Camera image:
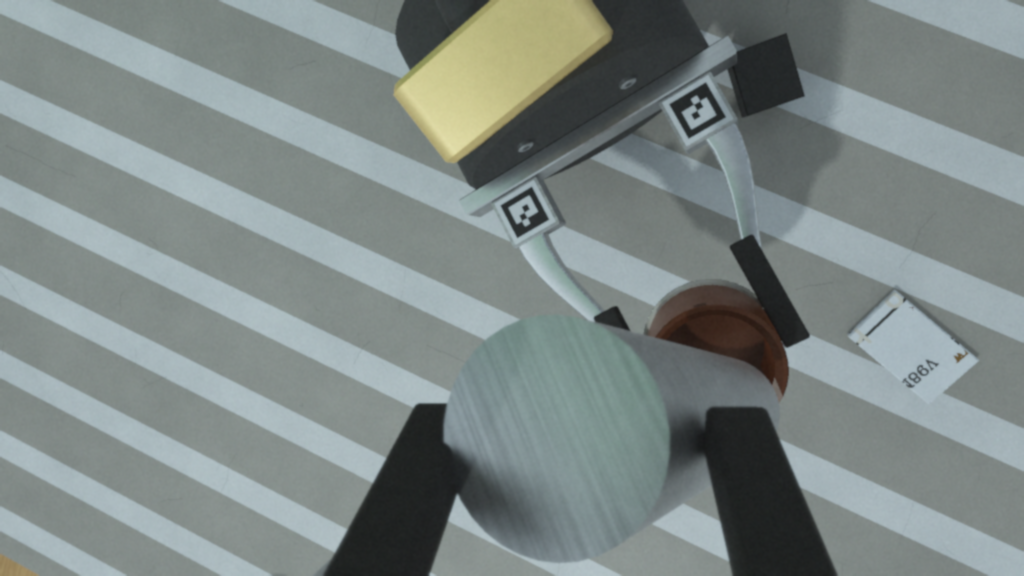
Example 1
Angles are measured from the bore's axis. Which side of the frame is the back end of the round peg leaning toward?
Left
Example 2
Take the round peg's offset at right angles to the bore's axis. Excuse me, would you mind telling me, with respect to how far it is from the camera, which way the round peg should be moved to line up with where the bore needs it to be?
Nearer the camera
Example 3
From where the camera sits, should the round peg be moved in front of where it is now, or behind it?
in front
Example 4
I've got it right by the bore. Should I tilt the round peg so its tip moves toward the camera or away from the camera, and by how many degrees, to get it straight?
Tip toward the camera, 23°
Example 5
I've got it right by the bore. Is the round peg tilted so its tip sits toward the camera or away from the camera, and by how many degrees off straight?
Tip away from the camera, 23°
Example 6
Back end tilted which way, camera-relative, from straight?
Toward the camera.
